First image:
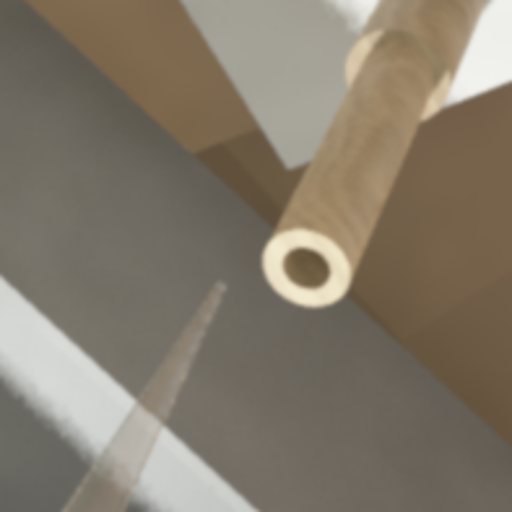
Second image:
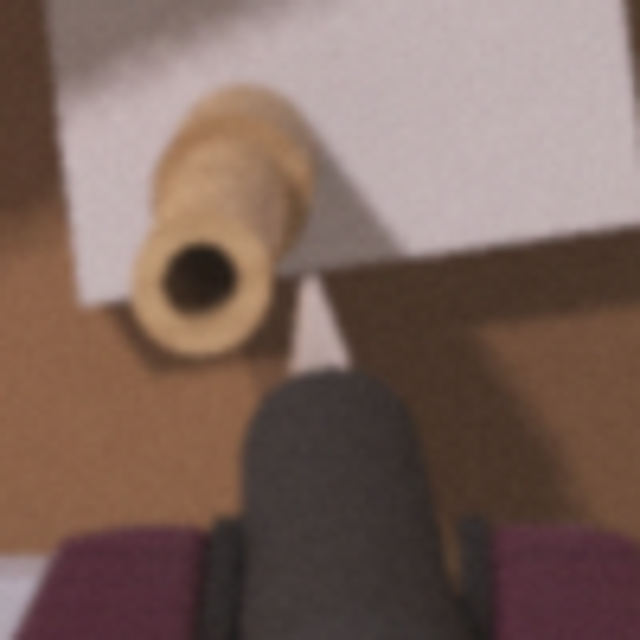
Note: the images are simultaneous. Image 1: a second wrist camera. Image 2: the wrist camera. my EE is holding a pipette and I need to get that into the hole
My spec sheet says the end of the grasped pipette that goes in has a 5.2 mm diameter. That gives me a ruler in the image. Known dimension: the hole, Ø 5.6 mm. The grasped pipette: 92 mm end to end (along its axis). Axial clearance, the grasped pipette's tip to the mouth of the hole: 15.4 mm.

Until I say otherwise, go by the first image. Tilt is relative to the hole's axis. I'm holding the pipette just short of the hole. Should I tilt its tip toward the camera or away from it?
Toward the camera.

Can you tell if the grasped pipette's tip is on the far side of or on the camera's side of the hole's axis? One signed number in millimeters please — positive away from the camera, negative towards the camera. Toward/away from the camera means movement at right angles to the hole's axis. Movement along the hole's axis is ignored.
-4.1

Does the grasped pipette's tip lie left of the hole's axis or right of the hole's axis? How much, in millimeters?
Left, 7.3 mm

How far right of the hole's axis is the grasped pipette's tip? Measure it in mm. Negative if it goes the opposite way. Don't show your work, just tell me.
-7.3
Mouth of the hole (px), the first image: (306, 268)
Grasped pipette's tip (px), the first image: (220, 286)
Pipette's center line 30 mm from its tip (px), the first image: (128, 450)
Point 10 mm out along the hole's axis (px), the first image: (282, 318)
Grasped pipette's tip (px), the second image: (310, 285)
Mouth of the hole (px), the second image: (200, 281)
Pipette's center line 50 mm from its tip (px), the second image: (331, 471)
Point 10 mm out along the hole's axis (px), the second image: (192, 304)
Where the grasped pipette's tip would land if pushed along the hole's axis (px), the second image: (314, 251)
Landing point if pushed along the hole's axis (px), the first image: (261, 211)

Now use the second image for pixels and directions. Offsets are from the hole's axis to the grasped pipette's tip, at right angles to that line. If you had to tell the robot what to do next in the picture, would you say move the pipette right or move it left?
I'd say move it left.
